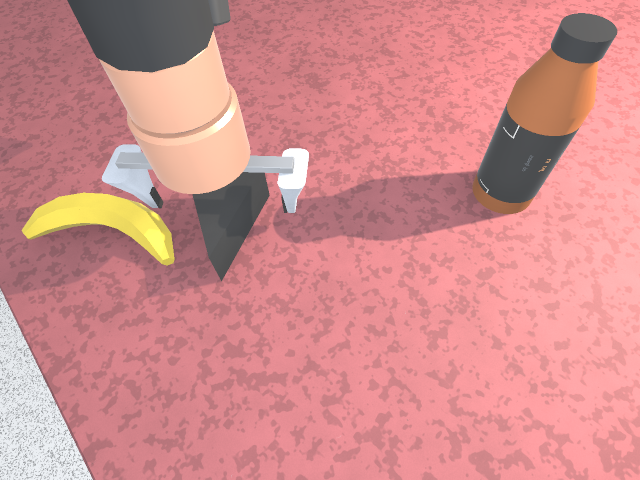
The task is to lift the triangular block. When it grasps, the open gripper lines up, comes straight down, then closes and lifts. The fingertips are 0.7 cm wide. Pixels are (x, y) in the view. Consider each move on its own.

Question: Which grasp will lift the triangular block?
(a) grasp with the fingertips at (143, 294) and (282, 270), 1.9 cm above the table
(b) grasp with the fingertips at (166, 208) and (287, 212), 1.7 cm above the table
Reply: (b)

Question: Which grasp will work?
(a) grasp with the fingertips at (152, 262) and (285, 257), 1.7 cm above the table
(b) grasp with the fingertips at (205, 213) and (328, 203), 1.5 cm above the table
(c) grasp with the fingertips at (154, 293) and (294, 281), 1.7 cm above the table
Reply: (a)

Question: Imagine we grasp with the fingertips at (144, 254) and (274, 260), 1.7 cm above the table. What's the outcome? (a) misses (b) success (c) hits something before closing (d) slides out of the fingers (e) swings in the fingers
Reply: b

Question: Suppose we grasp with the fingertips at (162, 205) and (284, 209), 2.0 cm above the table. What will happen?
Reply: It's held firmly, and lifts cleanly.
